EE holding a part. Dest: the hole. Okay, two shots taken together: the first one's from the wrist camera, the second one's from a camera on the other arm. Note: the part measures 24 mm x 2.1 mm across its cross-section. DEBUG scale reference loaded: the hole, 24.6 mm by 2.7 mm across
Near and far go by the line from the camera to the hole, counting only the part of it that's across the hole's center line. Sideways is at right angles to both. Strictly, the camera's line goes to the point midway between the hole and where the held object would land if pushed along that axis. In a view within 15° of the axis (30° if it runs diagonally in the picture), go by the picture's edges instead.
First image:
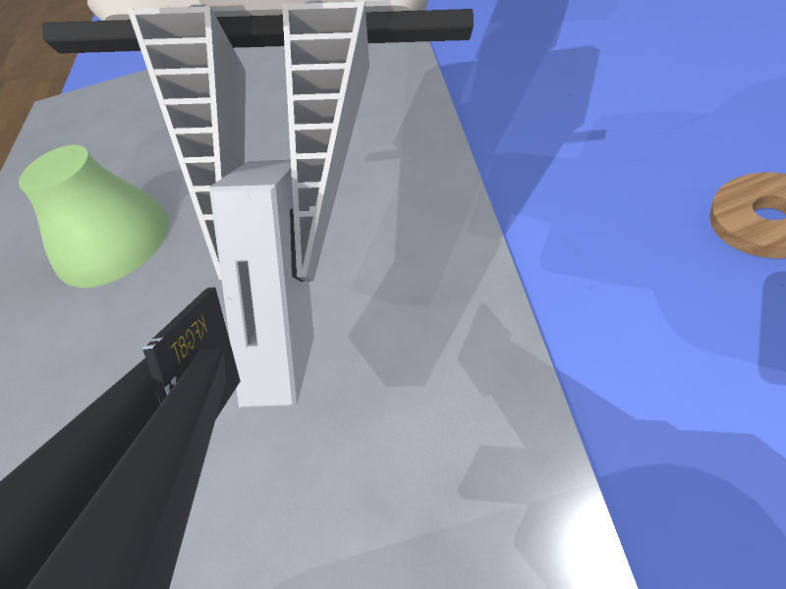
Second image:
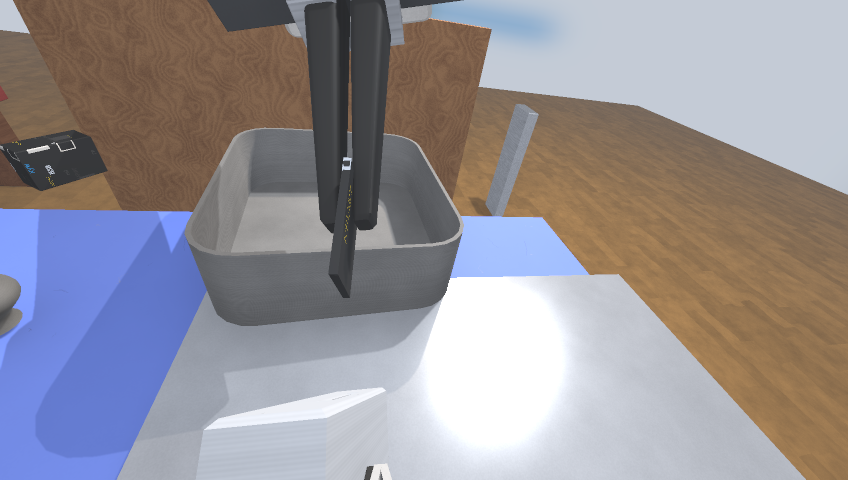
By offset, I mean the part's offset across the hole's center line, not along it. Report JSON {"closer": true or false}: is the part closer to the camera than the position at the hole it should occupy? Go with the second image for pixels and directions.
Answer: {"closer": true}
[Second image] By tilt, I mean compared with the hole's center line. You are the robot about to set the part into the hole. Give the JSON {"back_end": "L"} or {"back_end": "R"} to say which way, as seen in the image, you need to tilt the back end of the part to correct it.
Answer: {"back_end": "L"}
